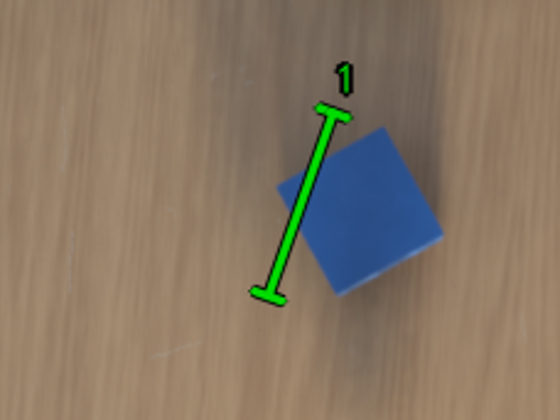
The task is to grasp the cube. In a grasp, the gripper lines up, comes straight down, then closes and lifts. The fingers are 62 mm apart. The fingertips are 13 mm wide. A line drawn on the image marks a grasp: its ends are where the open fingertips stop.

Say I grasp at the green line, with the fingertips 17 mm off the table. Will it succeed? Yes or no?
No
